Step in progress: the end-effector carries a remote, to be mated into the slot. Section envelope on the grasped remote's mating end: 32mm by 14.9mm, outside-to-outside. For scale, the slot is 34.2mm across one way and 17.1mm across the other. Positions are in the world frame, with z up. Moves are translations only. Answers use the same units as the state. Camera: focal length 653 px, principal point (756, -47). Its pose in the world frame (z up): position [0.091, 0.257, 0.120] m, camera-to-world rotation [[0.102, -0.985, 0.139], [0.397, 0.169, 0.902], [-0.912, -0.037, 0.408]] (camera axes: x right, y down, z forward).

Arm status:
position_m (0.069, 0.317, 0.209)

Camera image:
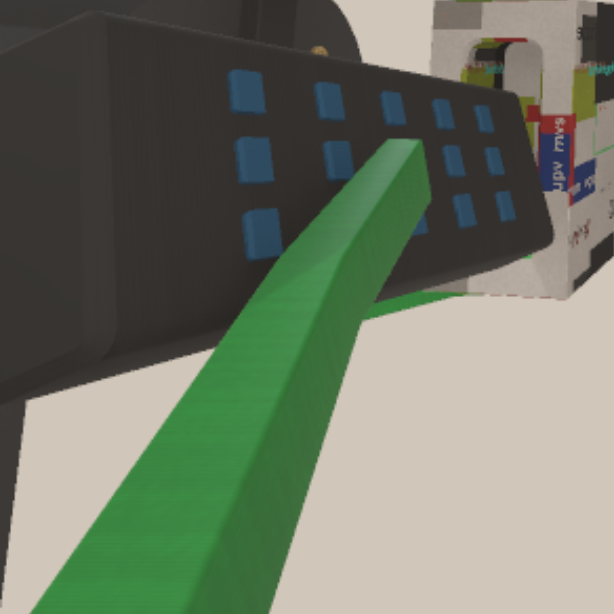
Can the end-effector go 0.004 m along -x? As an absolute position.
(0.065, 0.317, 0.209)
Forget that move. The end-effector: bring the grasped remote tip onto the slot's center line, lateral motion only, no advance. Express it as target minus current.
(0.009, -0.002, 0.006)
